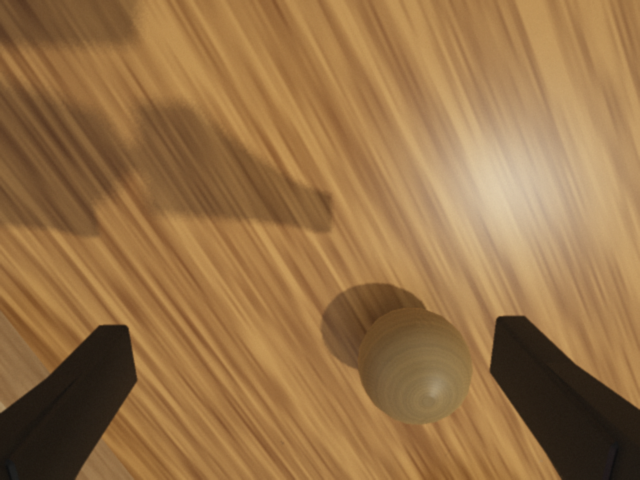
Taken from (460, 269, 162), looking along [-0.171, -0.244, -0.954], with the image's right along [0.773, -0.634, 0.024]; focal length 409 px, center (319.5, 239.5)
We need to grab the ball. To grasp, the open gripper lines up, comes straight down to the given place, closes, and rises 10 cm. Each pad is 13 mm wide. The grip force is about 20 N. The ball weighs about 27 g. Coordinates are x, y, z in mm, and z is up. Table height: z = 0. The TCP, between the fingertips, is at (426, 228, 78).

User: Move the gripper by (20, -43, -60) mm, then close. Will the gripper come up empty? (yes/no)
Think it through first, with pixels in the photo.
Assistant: Open fingertips: (313, 311) and (526, 306)
Their height above the table: 18 mm
Way in: clear.
The fingers overlap it by 19 mm from their tips.
They meet a corner or a slope.
That's too steep for friction to hold.
Answer: yes
